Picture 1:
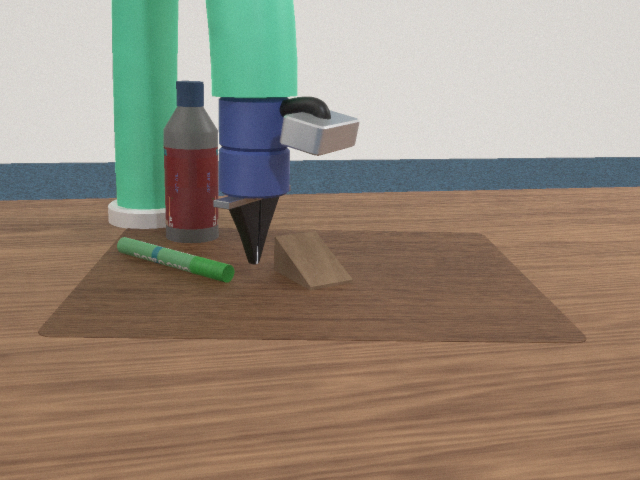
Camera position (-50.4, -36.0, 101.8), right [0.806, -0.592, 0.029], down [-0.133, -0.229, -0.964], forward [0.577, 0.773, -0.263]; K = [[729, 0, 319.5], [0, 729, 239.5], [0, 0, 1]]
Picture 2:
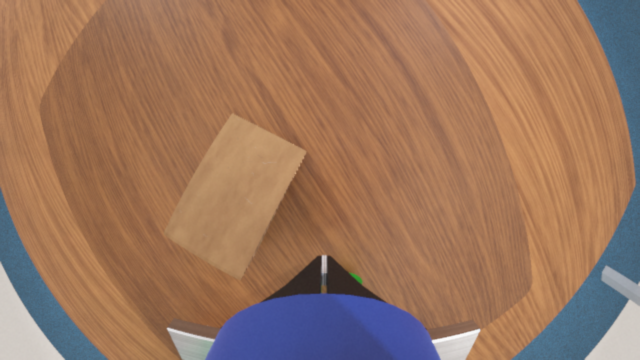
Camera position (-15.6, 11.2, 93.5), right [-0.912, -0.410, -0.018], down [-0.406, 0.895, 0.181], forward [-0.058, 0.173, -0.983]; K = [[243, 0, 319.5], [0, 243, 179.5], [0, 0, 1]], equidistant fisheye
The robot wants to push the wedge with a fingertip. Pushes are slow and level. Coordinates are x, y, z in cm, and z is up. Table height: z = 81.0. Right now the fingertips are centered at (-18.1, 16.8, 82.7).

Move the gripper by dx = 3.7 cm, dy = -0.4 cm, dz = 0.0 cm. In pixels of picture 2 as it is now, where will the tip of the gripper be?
(257, 225)

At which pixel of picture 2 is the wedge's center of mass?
(230, 205)

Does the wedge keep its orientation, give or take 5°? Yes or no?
Yes

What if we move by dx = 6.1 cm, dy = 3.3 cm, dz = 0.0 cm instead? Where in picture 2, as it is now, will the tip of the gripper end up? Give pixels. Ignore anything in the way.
(199, 261)

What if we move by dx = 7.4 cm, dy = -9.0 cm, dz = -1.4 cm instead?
(267, 41)

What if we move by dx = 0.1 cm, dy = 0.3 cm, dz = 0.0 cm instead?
(318, 265)

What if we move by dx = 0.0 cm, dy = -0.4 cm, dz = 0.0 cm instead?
(327, 255)

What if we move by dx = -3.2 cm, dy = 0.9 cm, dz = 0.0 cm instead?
(370, 292)
